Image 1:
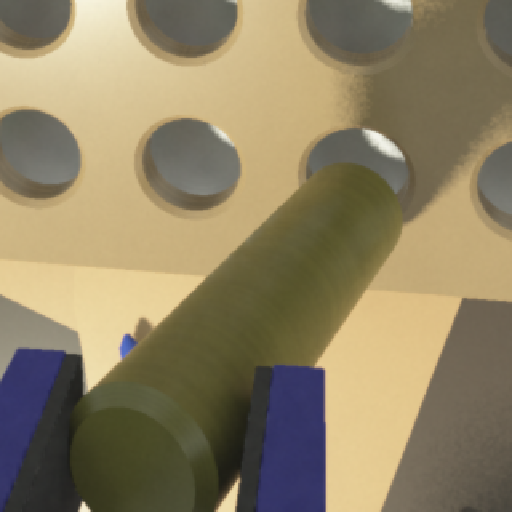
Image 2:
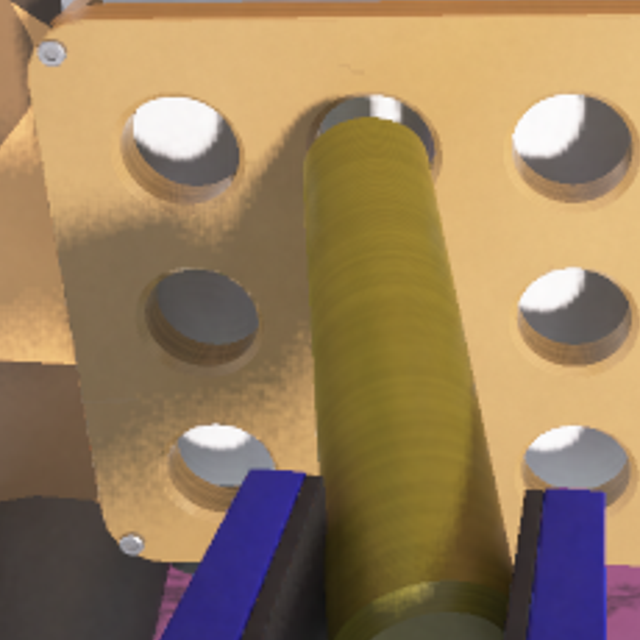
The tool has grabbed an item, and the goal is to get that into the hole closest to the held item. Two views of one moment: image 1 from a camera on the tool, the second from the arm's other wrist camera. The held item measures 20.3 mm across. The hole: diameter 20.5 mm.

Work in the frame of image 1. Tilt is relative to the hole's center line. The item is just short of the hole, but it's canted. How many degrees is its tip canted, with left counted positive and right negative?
-13.5°
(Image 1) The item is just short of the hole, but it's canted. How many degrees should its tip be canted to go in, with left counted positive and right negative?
+13.5°
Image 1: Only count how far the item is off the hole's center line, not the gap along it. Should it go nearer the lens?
Yes
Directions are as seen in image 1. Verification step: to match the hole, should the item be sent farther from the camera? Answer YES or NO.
NO
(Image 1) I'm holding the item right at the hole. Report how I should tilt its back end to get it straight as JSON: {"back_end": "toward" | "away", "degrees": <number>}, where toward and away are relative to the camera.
{"back_end": "away", "degrees": 6.5}
